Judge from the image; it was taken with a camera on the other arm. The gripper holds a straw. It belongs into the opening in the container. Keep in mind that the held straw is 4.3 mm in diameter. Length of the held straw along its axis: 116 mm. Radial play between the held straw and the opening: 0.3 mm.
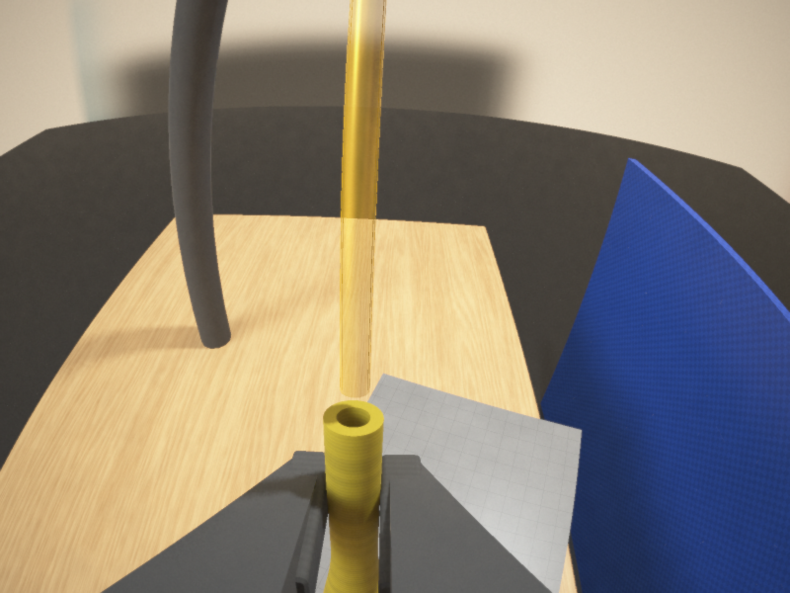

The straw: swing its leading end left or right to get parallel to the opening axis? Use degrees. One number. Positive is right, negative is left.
0
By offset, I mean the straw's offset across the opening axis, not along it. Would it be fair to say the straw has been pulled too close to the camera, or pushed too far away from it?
pushed
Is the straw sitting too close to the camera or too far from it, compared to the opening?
Too far
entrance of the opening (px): (353, 417)
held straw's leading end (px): (354, 389)
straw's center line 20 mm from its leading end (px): (357, 253)
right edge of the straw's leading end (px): (369, 389)
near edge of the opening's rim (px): (353, 427)
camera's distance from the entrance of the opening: 6.4 cm
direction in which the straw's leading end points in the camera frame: [-0.05, 0.93, 0.36]
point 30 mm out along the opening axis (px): (357, 205)
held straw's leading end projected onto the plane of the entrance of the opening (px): (354, 410)
